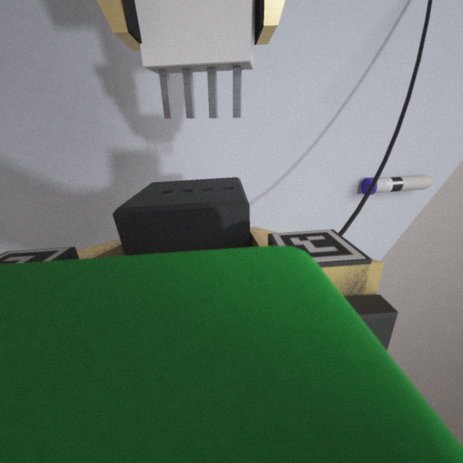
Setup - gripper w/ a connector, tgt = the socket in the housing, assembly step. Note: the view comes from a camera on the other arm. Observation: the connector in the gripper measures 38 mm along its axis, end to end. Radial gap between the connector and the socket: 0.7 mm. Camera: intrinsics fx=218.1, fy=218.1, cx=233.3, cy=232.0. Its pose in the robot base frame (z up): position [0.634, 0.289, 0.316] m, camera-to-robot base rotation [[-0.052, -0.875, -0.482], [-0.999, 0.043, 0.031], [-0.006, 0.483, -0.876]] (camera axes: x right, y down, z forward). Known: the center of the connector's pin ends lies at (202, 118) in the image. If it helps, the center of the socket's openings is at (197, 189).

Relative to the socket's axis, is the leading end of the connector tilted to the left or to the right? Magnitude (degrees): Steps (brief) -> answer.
Leading end at (202, 118)
20 mm back along its center line: (198, 43)
If it were straight, that would be at (194, 43)
The difference has a component of 3.4 px to the right
At about 3.35 px/mm, that's 3.4 / 3.35 = 1.0 mm
Its back end leans asin(1.0 / 20) = 3° that way, so its leading end points to the left
Final answer: 3° left
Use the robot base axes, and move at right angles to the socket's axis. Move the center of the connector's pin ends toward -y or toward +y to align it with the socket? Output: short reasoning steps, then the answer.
Move to the right ≈ -4.7 mm, along [-0.01, -0.99, -0.16]
Move further from the camera ≈ 1.5 mm, along [-0.06, 0.16, -0.98]
y: -4.7 × -0.99 + 1.5 × 0.16 = 4.9 mm
Final answer: +y
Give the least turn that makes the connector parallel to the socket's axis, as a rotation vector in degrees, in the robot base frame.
[0, 0, 3]
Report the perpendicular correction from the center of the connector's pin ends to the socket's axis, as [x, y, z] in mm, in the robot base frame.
[0.0, 4.9, -0.7]
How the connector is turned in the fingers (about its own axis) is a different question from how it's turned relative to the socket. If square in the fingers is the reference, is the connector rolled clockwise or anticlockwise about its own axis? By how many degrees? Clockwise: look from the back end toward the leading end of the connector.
13° clockwise
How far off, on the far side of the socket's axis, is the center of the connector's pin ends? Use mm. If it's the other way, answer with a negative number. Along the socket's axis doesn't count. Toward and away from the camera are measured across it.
-1.5
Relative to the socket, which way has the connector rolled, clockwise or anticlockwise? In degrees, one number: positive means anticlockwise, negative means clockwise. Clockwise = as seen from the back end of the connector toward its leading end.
-13
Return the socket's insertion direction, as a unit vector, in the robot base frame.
[-1.00, 0.00, 0.06]
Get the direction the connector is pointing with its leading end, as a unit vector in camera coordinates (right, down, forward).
[0.00, 0.91, 0.42]
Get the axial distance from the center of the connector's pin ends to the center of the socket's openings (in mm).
24.6
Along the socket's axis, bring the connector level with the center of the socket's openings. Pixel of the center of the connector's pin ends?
(209, 189)
